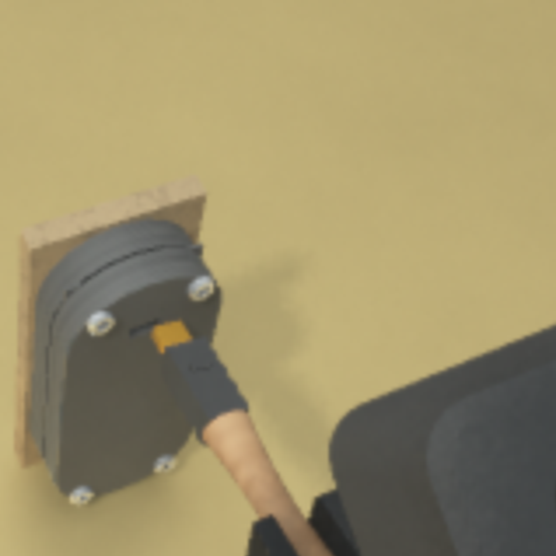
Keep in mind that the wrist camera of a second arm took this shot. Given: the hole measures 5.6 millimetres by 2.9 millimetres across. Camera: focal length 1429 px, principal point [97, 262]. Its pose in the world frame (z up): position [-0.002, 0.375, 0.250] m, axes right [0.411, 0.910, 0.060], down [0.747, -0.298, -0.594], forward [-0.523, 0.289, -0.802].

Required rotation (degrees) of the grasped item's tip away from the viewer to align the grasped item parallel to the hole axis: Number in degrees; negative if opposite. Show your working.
Tip at [166, 328]
30 mm back along its center line: [250, 466]
If it were straight, that would be at [251, 479]
The difference has a component of 9.8 px toward the viewer
At about 2.43 px/mm, that's 9.8 / 2.43 = 4.0 mm
Its back end leans asin(4.0 / 30) = 8° that way, so its tip points away from the viewer
So: -8
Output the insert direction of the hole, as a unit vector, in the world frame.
[-1.00, 0.00, 0.00]
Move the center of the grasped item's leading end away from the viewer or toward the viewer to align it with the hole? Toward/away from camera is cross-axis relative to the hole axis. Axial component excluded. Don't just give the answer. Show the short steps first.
Tip at [166, 328], hole at [145, 328]
Gap along the axis ≈ 0.3 mm
Pushed straight in, it lands at [165, 326]
Its miss has a component of 8.0 px away from the viewer
Scale that way ≈ 2.89 px/mm
Offset = 8.0 / 2.89 = 2.8 mm
So: Toward
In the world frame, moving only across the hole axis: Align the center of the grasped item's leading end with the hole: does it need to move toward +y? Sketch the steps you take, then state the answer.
Move to the right ≈ -3.0 mm, along [0.00, 0.94, 0.35]
Move away from the viewer ≈ -2.8 mm, along [0.00, 0.35, -0.94]
y: -3.0 × 0.94 + -2.8 × 0.35 = -3.8 mm
So: No
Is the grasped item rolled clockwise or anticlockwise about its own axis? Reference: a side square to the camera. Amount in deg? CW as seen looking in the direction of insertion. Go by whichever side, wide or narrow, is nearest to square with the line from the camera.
Can't tell exactly from this view: probably between 72° clockwise and 19° clockwise. A closer look or another angle would help.
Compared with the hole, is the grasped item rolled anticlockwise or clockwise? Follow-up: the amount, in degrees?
Can't tell exactly from this view: probably between 50° clockwise and 3° anticlockwise. A closer look or another angle would help.
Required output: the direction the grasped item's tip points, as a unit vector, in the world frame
[-0.99, 0.02, -0.14]
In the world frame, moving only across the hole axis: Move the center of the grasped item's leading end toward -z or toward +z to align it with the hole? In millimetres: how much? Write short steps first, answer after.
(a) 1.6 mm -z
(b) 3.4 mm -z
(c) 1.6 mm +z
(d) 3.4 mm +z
Move to the right ≈ -3.0 mm, along [0.00, 0.94, 0.35]
Move away from the viewer ≈ -2.8 mm, along [0.00, 0.35, -0.94]
z: -3.0 × 0.35 + -2.8 × -0.94 = 1.6 mm
So: c
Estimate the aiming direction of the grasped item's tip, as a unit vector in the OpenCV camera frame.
[-0.39, -0.67, 0.63]
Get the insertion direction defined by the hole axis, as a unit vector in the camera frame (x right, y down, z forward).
[-0.41, -0.75, 0.52]
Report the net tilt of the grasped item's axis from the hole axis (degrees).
8°
